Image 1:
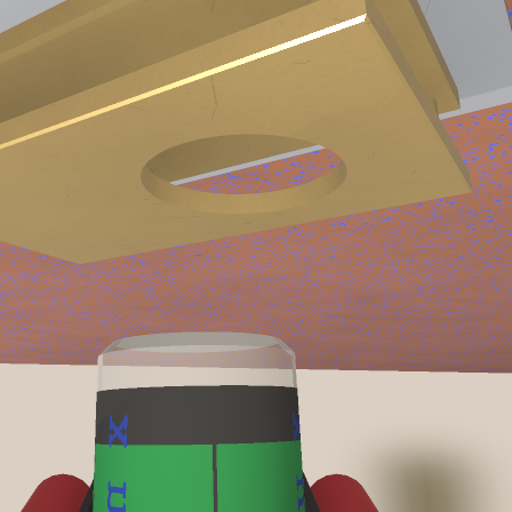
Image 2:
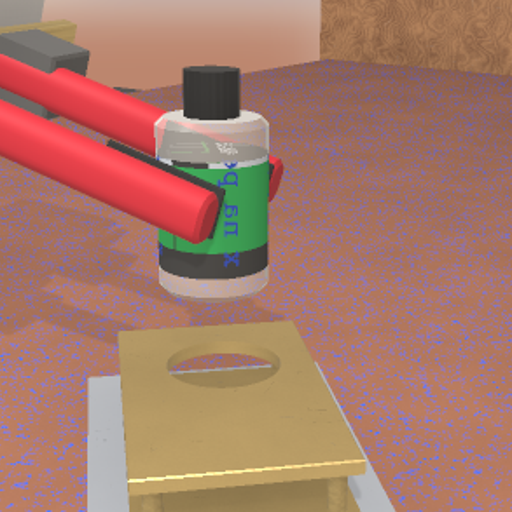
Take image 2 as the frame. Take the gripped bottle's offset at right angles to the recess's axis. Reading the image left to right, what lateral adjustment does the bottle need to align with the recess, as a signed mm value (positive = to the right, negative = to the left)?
+2 mm
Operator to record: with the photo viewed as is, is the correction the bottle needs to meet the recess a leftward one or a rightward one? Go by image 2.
Rightward
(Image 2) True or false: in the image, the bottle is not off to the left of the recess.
False
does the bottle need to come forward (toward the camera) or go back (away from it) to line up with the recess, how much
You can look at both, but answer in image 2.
back, 7 mm
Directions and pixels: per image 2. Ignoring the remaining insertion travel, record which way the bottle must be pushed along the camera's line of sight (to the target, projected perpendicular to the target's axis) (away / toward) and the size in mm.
Away, 7 mm
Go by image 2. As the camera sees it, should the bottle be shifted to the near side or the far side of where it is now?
the far side
